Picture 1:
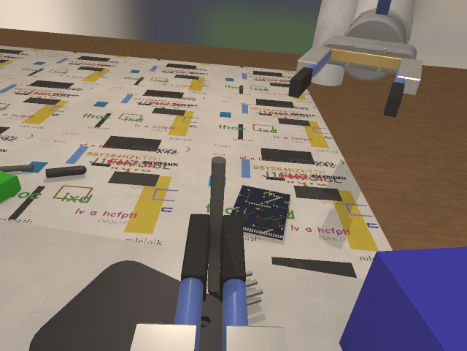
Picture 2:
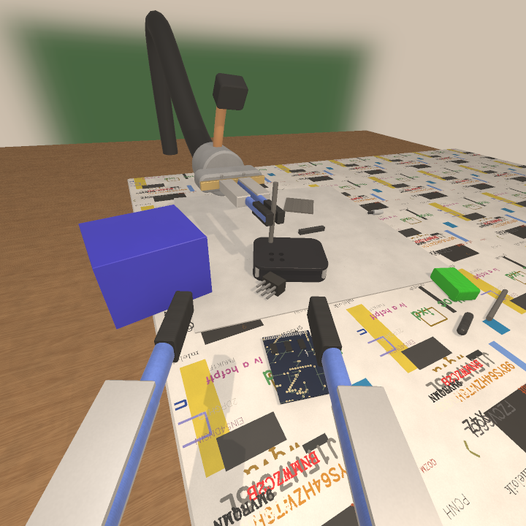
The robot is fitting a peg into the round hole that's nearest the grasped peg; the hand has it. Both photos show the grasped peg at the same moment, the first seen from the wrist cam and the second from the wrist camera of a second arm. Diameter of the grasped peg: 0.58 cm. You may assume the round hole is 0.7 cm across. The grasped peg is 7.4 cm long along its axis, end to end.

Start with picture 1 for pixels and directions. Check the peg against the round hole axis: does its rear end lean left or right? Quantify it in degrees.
Left, 1°
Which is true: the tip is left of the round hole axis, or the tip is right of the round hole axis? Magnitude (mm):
Right, 3.6 mm
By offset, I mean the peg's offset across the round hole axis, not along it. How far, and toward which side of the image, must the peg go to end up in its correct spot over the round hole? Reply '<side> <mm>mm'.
left 3.6mm
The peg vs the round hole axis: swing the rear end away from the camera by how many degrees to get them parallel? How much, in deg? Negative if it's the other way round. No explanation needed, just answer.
-1
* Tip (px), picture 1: x=213, y=287
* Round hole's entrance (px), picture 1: x=204, y=321
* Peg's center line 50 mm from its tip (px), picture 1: x=216, y=207
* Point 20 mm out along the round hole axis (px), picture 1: x=205, y=297
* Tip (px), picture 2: x=270, y=241
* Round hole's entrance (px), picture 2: x=271, y=259
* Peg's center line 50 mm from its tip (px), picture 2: x=273, y=203
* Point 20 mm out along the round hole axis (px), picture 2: x=272, y=246
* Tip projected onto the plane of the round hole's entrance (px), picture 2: x=269, y=260
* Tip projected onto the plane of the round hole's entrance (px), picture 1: x=210, y=321
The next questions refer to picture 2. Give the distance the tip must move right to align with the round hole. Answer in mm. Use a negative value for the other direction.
+2.9
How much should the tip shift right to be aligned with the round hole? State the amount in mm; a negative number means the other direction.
+2.9
